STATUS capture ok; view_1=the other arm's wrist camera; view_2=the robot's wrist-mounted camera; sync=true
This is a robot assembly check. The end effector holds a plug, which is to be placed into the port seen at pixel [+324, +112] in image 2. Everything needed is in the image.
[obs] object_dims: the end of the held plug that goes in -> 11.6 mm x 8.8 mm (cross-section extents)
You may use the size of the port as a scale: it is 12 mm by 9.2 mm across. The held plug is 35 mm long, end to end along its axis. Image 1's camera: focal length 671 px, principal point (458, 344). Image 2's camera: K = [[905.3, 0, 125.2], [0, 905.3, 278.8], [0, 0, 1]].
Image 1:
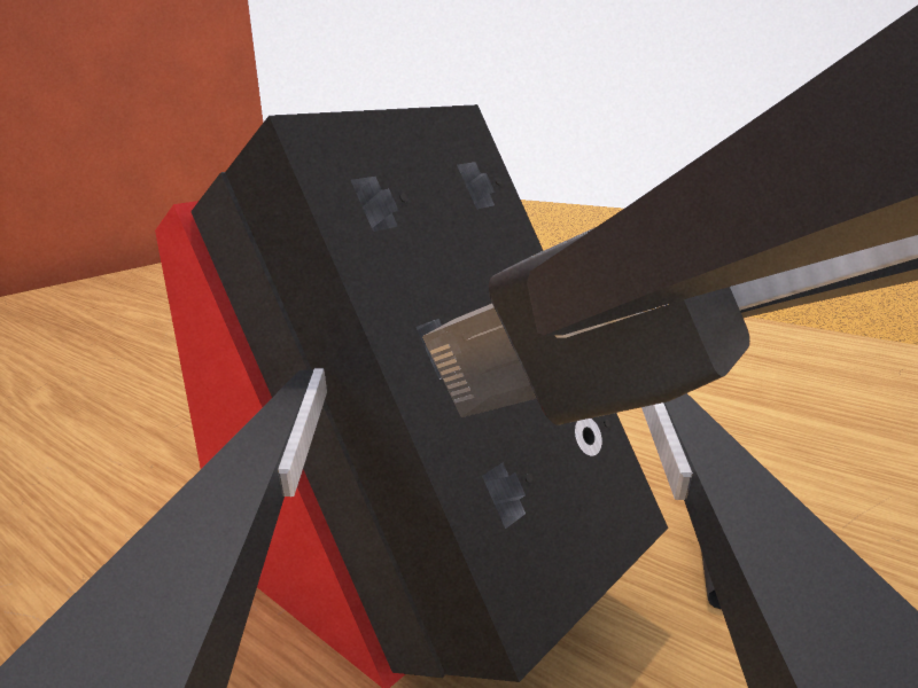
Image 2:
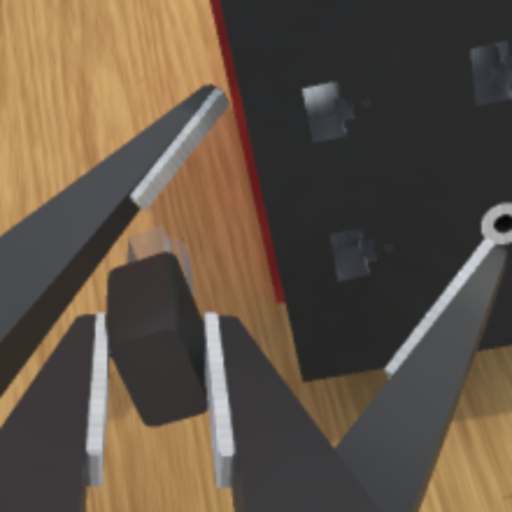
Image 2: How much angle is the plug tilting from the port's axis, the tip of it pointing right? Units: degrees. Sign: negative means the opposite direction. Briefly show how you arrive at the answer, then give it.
Tip at (157, 257)
30 mm back along its center line: (159, 358)
If it were straight, that would be at (149, 349)
The difference has a component of 8.5 px right
At about 6.69 px/mm, that's 8.5 / 6.69 = 1.3 mm
Its tail end leans asin(1.3 / 30) = 2° that way, so its tip points left
So: -2

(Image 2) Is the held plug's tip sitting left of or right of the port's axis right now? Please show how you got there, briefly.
Tip at (157, 257), port at (324, 112)
Gap along the axis ≈ 41.1 mm
Pushed straight in, it lands at (164, 171)
Its miss has a component of 166.8 px left
Scale that way ≈ 4.77 px/mm
Offset = 166.8 / 4.77 = 35.0 mm
So: Left

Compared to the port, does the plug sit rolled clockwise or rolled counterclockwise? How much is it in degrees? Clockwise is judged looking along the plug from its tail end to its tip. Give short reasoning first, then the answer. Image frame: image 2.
Across its tip, its midline runs from (133, 265) to (180, 250)
Matched to the port, that would run from (133, 263) to (181, 252)
So it's rolled about 6° counterclockwise
So: Counterclockwise, 6 degrees

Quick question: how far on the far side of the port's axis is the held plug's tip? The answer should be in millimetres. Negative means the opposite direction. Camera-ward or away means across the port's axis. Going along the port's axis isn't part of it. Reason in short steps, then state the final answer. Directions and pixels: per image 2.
Image 2: tip at (157, 257), port at (324, 112)
Image 1: tip at (456, 367), port at (438, 348)
Let g be the gap along the axis, d the offset away from image 2's camera, and s the offset to the right in image 2
s ≈ -35.0 mm
In image 2 it looks 12.0 mm out along the axis: 0.34 g + 0.91 d + 0.25 s = 12.0
In image 1 it looks 0.9 mm out along the axis: 0.67 g - 0.09 d + 0.74 s = 0.9
Solving: g = 41.0 mm, d = 7.5 mm
So: 7.5

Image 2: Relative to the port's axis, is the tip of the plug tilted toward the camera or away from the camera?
Toward

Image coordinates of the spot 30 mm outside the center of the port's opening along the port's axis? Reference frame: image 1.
(539, 300)

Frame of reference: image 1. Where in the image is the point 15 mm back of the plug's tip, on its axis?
(542, 339)

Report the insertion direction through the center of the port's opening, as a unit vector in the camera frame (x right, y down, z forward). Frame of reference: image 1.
[-0.62, 0.30, 0.72]

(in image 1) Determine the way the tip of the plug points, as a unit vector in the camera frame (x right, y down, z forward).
[-0.67, 0.25, 0.70]

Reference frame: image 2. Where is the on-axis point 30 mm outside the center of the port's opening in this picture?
(345, 165)

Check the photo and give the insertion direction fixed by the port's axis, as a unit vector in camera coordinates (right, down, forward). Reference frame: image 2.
[0.07, -0.47, 0.88]

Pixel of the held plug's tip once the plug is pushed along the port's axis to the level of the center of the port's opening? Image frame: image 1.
(311, 430)

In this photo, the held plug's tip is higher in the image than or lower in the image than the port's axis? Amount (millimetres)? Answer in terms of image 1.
Lower, 4.0 mm

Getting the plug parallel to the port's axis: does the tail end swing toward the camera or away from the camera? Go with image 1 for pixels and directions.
Toward

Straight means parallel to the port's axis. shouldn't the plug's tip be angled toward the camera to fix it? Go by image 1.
no
